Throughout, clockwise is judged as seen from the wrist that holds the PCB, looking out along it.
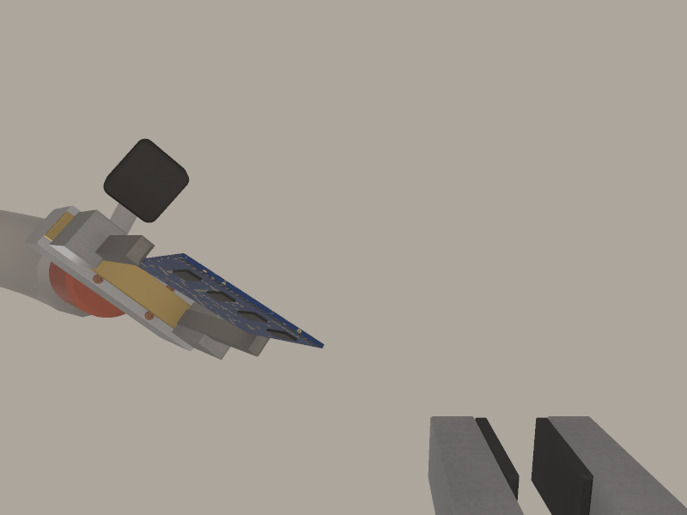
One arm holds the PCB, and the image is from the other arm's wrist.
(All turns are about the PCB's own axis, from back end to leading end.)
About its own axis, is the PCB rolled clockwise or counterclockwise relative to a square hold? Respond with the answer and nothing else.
clockwise
